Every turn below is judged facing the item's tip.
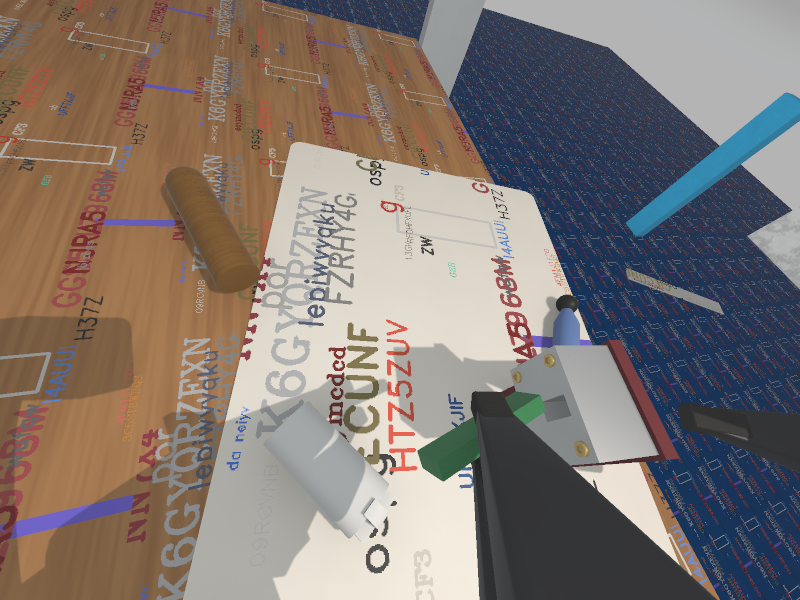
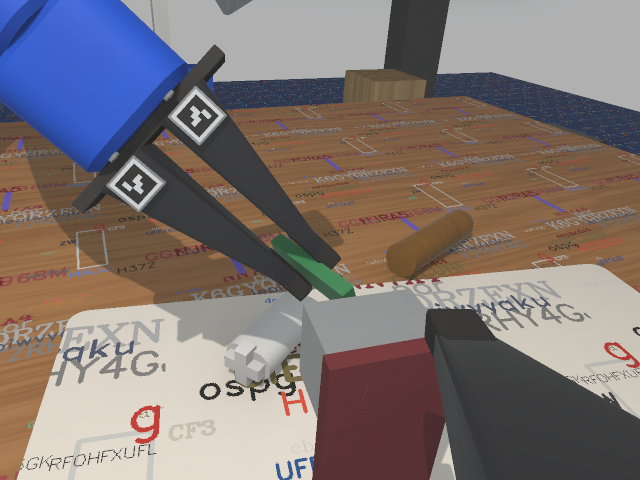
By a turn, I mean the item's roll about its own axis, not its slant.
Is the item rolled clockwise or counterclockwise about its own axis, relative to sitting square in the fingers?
clockwise
